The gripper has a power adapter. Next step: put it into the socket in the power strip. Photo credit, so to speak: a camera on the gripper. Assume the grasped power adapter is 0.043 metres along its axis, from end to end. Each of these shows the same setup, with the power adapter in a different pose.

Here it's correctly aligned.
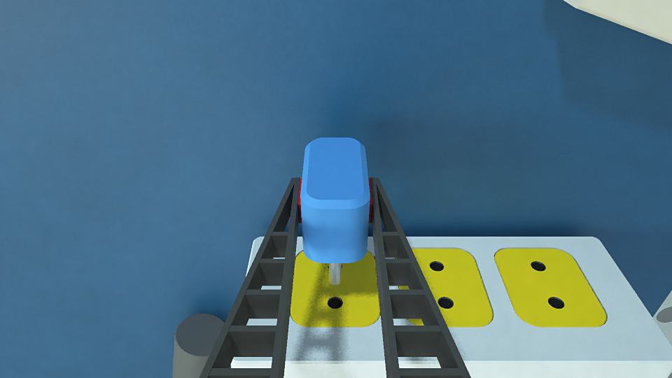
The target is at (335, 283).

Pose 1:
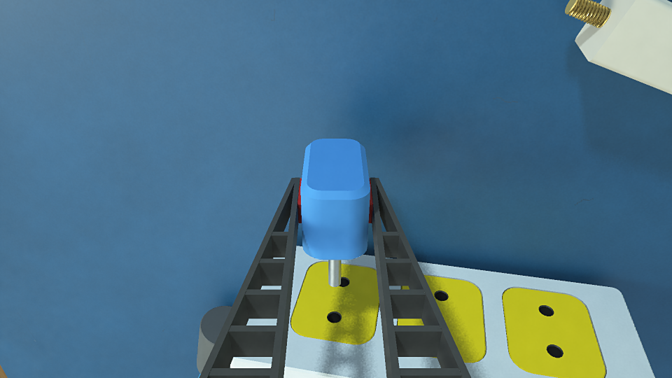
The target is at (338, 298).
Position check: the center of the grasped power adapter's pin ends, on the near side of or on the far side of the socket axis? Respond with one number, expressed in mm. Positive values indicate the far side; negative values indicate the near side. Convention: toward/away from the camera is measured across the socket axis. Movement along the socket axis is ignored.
-5.8
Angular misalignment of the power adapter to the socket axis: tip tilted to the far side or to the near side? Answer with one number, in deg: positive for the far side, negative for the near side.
-5
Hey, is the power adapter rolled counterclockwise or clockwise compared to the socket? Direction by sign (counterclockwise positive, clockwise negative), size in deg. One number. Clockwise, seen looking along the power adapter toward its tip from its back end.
11
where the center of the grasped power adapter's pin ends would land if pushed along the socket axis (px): (334, 310)
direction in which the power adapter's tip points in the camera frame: [-0.01, 0.86, 0.50]
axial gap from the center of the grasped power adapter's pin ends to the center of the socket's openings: 23.9 mm

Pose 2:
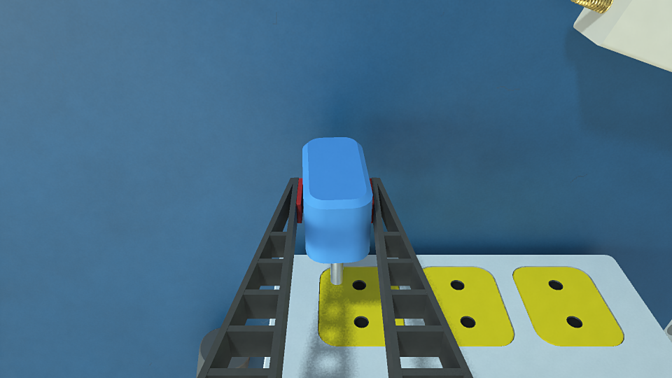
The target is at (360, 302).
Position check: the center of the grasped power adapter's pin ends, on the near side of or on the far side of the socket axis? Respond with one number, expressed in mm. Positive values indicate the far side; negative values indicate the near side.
-0.5
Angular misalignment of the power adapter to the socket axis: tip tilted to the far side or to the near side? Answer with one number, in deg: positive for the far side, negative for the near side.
0
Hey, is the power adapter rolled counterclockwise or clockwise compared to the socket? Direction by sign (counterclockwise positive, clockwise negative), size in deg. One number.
4
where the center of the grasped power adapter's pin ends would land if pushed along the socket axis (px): (335, 303)
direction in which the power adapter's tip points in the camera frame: [0.00, 0.81, 0.58]
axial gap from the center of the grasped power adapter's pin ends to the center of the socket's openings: 22.1 mm

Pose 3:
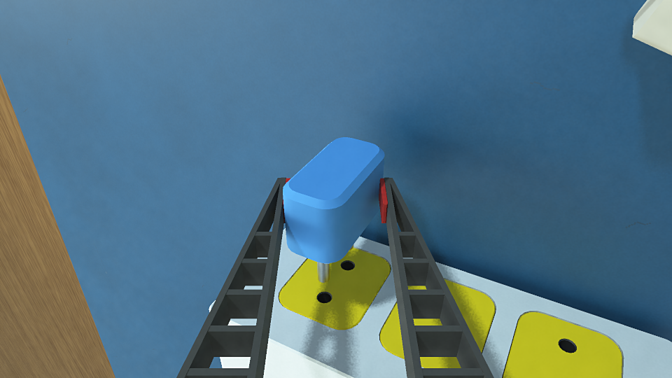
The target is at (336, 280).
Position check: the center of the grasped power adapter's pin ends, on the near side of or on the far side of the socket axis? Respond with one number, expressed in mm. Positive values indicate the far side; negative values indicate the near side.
-0.1
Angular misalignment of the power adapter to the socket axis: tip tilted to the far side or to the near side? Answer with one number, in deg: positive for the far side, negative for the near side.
1
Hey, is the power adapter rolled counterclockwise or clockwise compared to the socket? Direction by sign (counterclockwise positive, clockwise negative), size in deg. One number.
0
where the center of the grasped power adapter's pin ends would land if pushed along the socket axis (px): (336, 280)
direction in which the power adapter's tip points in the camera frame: [0.00, 0.81, 0.58]
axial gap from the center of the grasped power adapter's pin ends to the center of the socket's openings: 9.5 mm

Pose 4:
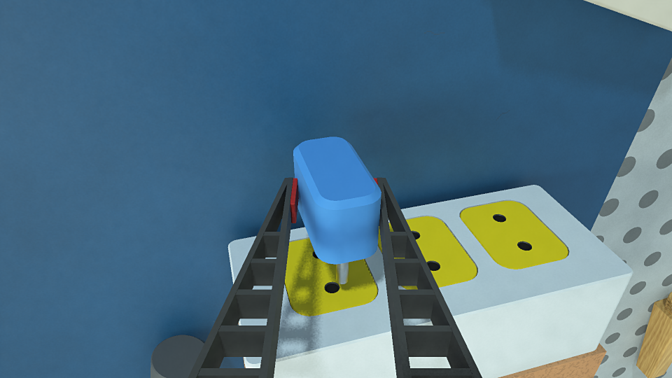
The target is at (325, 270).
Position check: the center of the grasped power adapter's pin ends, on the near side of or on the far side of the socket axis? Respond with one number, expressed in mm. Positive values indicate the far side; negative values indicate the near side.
-3.9
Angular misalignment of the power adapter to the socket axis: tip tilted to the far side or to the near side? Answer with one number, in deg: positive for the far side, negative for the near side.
0
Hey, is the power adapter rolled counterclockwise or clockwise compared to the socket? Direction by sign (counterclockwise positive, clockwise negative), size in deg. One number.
1
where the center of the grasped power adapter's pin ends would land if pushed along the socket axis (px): (334, 277)
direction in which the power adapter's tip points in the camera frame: [0.00, 0.81, 0.58]
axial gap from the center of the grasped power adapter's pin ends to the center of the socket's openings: 7.5 mm

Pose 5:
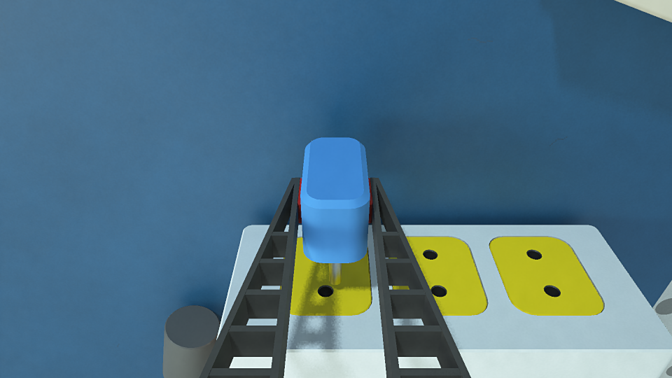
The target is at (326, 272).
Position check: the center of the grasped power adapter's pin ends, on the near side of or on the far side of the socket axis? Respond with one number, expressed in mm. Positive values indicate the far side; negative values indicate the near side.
0.4
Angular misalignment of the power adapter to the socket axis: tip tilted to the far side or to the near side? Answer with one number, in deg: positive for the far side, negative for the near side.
0
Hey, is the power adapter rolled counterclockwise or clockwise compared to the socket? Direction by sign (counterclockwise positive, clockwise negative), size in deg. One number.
0
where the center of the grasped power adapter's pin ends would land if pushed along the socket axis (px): (335, 271)
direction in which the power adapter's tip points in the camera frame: [0.00, 0.81, 0.58]
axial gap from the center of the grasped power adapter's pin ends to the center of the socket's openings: 4.4 mm

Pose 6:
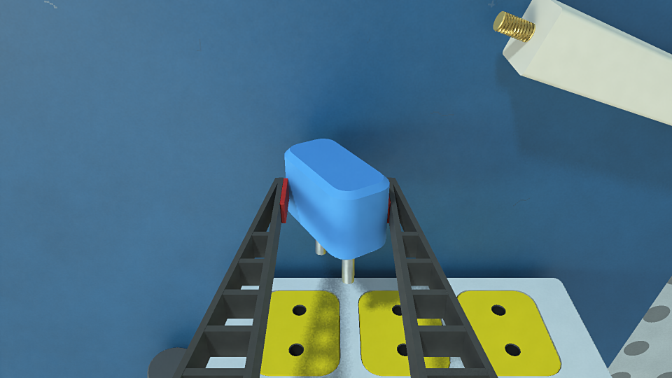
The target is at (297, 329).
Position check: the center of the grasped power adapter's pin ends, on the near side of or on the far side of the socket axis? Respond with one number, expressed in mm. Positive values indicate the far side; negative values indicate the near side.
4.3
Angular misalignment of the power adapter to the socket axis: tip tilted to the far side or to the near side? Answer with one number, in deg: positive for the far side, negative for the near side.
-5
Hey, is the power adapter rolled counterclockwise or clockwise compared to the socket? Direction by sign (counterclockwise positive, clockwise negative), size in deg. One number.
31
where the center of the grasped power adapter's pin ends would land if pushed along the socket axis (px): (334, 318)
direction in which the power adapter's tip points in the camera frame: [0.00, 0.86, 0.51]
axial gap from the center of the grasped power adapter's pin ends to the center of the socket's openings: 29.0 mm

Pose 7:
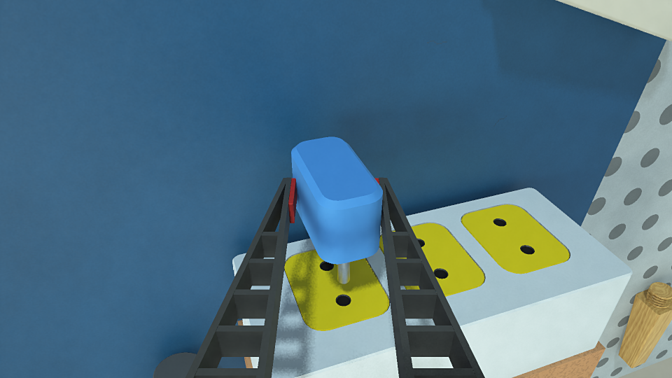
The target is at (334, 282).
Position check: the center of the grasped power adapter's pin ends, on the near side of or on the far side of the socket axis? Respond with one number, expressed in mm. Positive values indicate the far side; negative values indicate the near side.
0.0
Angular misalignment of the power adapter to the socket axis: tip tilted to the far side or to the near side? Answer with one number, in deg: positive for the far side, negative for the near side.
0
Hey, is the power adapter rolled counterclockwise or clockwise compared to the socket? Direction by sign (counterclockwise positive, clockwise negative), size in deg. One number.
0
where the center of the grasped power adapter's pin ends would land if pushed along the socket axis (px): (334, 282)
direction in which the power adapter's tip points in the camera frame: [0.00, 0.81, 0.58]
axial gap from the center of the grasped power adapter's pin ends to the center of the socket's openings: 10.4 mm
